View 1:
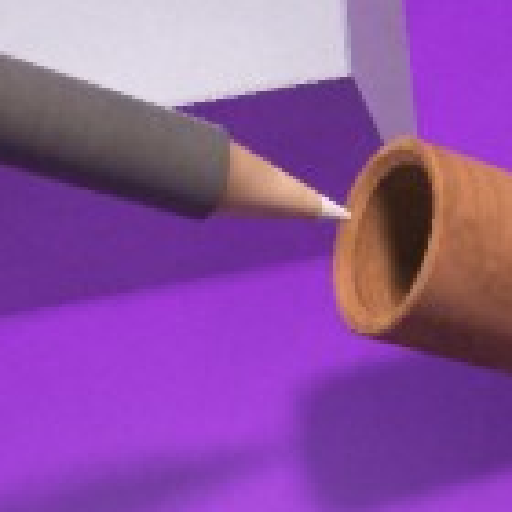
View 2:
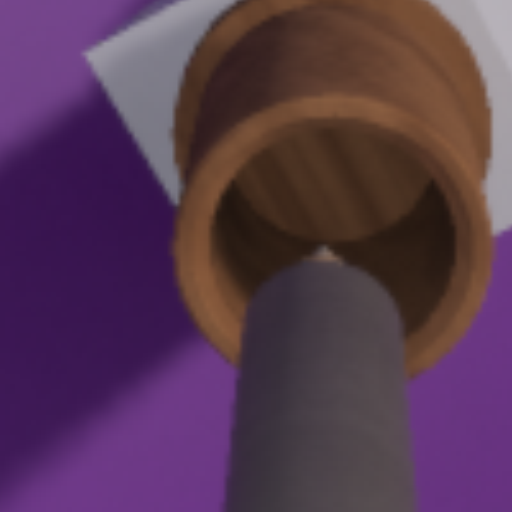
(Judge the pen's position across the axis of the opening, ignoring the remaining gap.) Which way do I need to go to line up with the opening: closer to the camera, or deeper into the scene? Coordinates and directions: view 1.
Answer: Closer to the camera.
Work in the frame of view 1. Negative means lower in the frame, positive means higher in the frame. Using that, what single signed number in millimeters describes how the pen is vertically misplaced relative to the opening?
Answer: +0.9 mm
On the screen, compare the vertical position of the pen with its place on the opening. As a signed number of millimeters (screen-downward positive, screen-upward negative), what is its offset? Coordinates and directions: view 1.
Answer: -0.9 mm
